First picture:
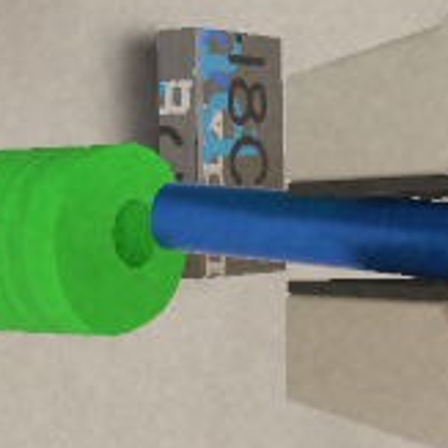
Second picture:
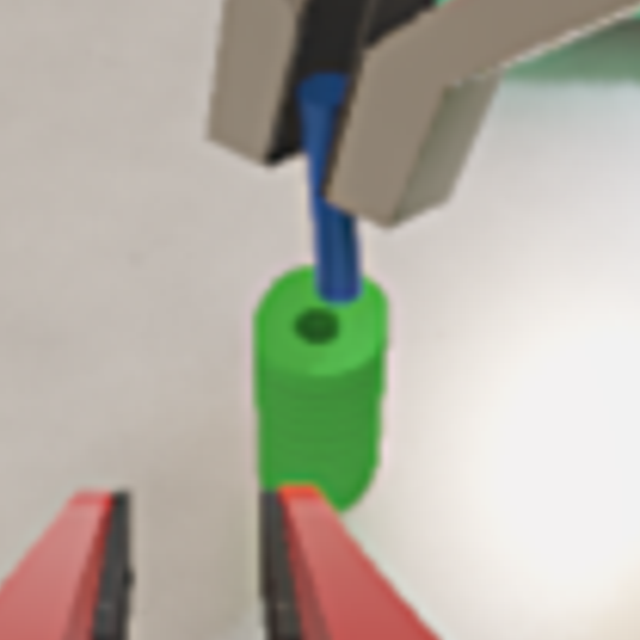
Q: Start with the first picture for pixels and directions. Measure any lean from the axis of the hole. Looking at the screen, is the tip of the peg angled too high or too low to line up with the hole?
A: Too high
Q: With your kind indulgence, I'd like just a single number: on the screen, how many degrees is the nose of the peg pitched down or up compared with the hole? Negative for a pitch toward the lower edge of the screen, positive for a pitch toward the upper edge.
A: +5°
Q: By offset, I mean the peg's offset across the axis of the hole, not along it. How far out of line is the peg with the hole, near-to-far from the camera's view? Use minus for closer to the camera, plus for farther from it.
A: -3 mm
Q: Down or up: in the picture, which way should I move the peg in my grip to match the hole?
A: down
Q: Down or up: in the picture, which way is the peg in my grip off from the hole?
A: up
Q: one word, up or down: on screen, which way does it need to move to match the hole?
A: down
